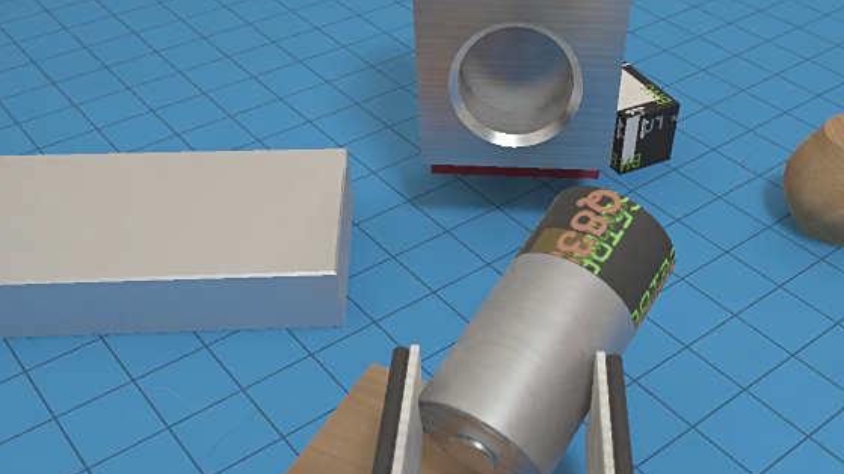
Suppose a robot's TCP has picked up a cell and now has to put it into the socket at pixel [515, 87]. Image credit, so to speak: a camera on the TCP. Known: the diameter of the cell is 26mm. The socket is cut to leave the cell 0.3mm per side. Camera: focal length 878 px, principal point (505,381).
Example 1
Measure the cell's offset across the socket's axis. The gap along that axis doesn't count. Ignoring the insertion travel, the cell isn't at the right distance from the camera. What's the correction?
Bring it closer to the camera.
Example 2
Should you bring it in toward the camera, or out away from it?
In toward the camera
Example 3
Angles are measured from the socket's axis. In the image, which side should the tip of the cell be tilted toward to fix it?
Left
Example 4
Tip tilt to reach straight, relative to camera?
15° away from the camera.
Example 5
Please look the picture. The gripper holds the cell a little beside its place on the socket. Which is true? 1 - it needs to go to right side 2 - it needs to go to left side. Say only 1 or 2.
2
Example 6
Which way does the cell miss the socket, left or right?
right
